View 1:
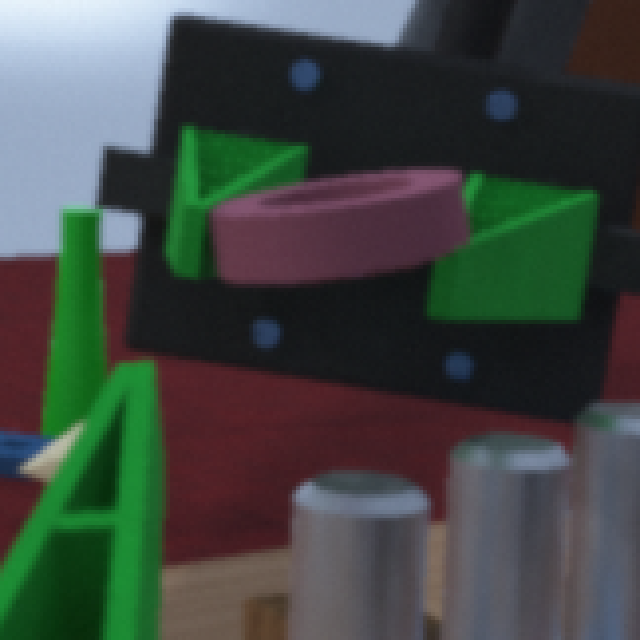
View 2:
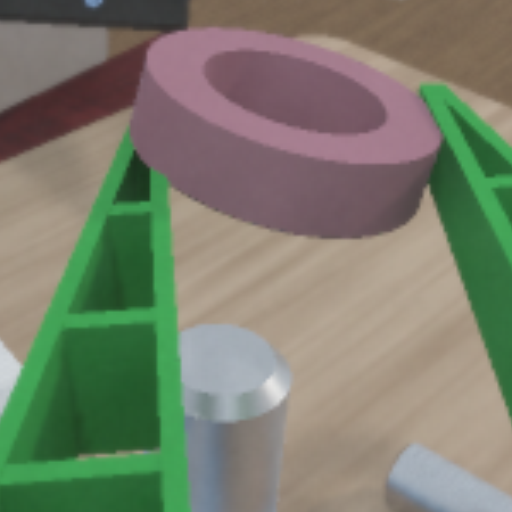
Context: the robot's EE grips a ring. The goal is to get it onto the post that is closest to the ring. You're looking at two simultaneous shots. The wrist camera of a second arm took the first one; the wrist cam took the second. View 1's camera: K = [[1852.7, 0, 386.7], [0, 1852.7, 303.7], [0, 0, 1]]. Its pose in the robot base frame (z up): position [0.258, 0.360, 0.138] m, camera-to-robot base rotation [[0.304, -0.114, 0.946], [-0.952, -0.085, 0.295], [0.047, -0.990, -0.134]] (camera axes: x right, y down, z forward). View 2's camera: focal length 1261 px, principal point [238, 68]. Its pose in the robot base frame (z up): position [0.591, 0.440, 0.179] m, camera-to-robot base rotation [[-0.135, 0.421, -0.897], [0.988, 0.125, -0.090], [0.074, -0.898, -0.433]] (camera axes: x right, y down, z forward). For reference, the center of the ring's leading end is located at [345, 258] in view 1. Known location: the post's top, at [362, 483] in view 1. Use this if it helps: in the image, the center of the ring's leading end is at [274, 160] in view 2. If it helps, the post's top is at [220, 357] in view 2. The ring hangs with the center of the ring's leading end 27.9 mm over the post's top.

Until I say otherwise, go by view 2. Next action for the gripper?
Swing the ring's rear end 10° left and 5° closer to the camera, pivoting on its leading end. Shift the ring 0.40 cm left and 0.17 cm farther from the camera. Then slide it straight on.
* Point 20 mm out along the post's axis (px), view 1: [370, 325]
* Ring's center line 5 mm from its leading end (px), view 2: [287, 118]
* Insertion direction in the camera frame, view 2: [-0.07, 0.90, 0.43]
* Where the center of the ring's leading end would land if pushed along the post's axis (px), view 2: [253, 370]
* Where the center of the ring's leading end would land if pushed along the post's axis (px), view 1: [335, 477]
